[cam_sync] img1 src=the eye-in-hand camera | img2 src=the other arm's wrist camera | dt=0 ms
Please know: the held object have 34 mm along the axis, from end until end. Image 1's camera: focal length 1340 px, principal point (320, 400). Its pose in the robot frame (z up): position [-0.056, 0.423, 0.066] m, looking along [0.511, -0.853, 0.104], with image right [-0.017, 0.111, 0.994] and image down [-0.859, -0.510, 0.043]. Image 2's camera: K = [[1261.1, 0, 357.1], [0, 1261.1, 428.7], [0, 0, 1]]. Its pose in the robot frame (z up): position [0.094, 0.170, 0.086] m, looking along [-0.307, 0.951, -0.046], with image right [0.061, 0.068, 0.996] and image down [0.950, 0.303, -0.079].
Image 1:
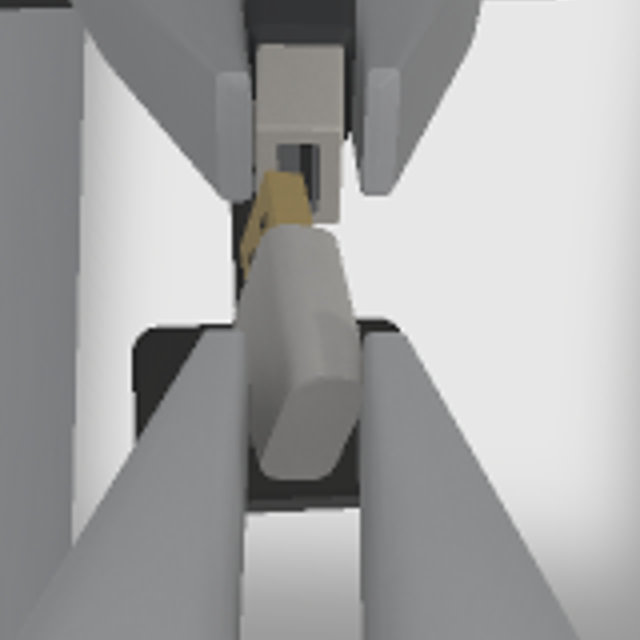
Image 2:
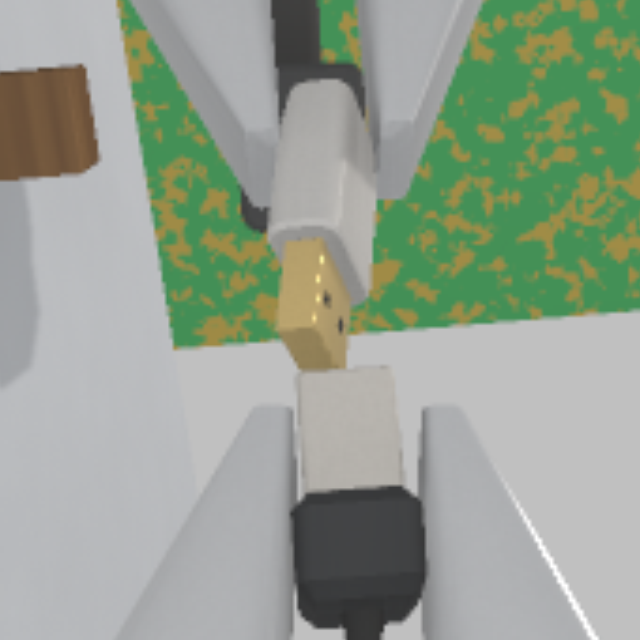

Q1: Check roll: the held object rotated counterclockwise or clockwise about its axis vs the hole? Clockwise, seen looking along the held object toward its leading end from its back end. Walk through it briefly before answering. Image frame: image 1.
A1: Across its leading end, its midline runs from (251, 208) to (288, 213)
Matched to the hole, that would run from (251, 213) to (289, 209)
So it's rolled about 17° clockwise
=> Clockwise
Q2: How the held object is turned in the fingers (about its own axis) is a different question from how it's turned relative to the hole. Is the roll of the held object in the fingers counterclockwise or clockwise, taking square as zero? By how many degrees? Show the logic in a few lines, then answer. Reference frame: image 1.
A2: Across its leading end, its midline runs from (251, 208) to (288, 213)
Square in the fingers, that would run from (251, 212) to (289, 209)
So it's rolled about 16° clockwise
=> Clockwise, 16 degrees
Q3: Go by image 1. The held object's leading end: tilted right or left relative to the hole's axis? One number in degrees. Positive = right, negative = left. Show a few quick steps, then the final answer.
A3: Leading end at (270, 211)
30 mm back along its center line: (306, 400)
If it were straight, that would be at (262, 435)
The difference has a component of 42.4 px right
At about 9.65 px/mm, that's 42.4 / 9.65 = 4.4 mm
Its back end leans asin(4.4 / 30) = 8° that way, so its leading end points left
=> -8
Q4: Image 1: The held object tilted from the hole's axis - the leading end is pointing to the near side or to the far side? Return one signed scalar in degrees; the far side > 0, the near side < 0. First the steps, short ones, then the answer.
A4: If it were straight, the held object would be seen about 51° from end-on
It's seen about 40° from end-on
Its back end leans 51 - 40 = 11° to the near side, so its leading end points to the far side
=> 11
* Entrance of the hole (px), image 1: (298, 179)
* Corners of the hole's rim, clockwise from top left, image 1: (276, 143), (320, 144), (318, 213), (277, 212)
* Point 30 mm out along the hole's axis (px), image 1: (294, 396)
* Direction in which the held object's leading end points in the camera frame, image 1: [-0.15, -0.74, 0.66]
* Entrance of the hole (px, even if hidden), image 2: (343, 396)
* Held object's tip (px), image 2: (310, 357)
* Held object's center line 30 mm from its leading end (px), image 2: (330, 151)
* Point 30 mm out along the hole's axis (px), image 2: (322, 155)
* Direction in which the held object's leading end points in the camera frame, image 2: [-0.06, 0.87, -0.49]
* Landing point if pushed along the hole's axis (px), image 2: (314, 398)
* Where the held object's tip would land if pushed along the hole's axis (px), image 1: (271, 179)
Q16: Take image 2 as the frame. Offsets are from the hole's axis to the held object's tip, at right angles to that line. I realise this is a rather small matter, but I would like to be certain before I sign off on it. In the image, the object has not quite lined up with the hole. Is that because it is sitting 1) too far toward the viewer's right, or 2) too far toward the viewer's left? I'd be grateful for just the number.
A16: 2
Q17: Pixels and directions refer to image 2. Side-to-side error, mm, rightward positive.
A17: -3.2 mm
